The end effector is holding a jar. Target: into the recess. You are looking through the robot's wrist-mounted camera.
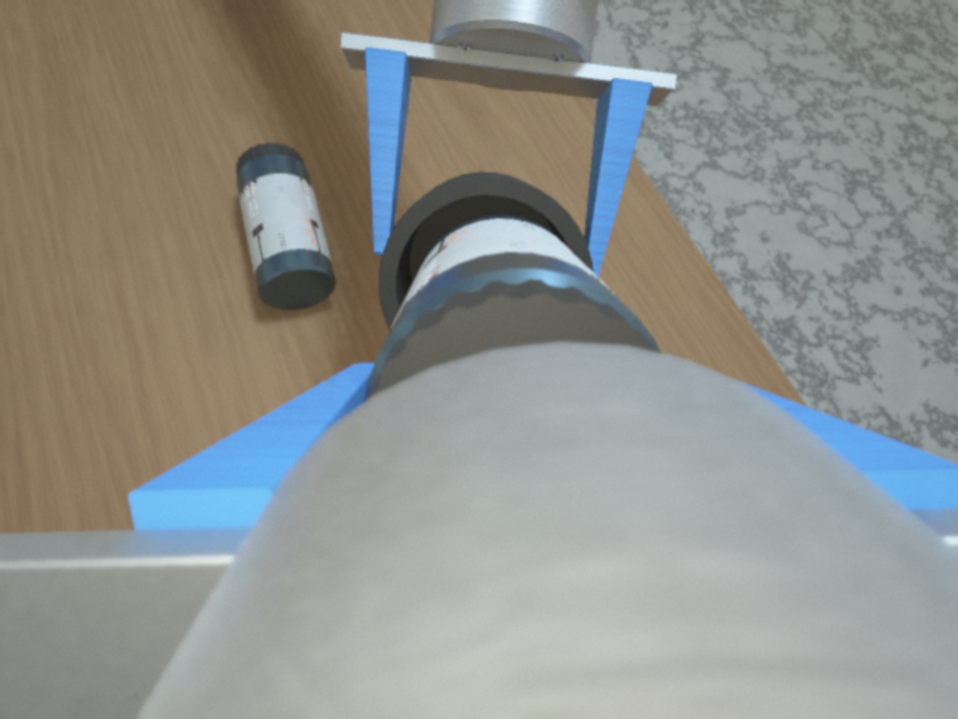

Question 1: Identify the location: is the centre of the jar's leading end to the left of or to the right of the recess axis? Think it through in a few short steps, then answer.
Leading end at [498, 298], recess at [486, 287]
Gap along the axis ≈ 6.6 mm
Pushed straight in, it lands at [497, 294]
Its miss has a component of 11.7 px to the right
Scale that way ≈ 2.81 px/mm
Offset = 11.7 / 2.81 = 4.2 mm
Answer: Right
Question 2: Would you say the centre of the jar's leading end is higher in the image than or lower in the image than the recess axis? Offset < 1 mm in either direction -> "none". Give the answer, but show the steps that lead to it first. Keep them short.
Leading end at [498, 298], recess at [486, 287]
Gap along the axis ≈ 6.6 mm
Pushed straight in, it lands at [497, 294]
Its miss has a component of 6.8 px toward the bottom of the picture
Scale that way ≈ 2.77 px/mm
Offset = 6.8 / 2.77 = 2.5 mm
Answer: Lower
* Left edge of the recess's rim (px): [396, 287]
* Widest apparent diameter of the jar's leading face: 153 px
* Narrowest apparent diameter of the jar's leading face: 149 px
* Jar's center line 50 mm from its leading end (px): [504, 337]
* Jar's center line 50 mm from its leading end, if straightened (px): [504, 337]
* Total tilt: 0°
